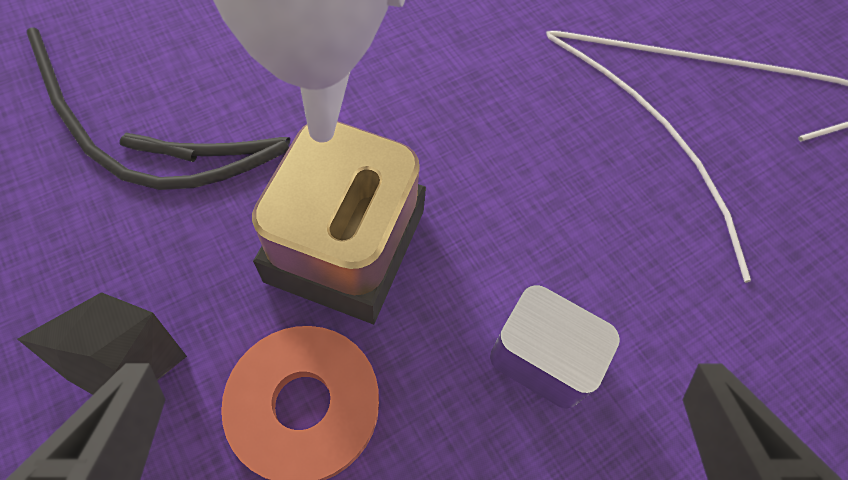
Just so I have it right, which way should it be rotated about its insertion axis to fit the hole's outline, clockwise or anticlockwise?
Clockwise

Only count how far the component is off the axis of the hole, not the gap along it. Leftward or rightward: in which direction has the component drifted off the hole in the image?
Leftward

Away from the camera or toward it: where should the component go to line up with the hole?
Away from it

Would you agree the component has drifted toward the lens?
Yes

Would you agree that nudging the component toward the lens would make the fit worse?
Yes
